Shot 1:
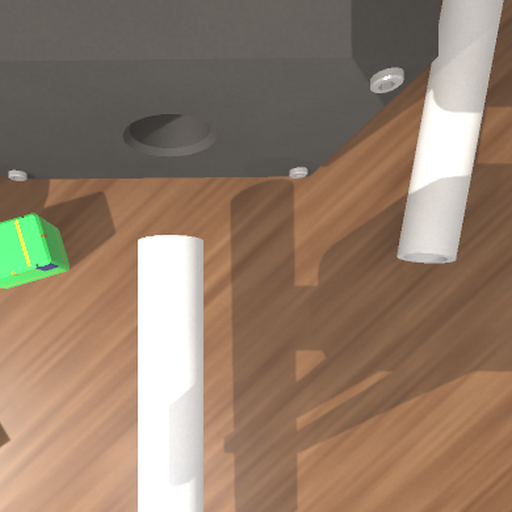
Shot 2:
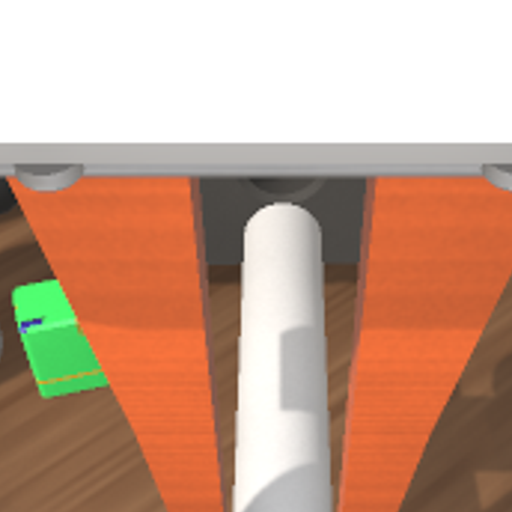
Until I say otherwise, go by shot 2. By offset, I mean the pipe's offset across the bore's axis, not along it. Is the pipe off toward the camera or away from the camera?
away from the camera
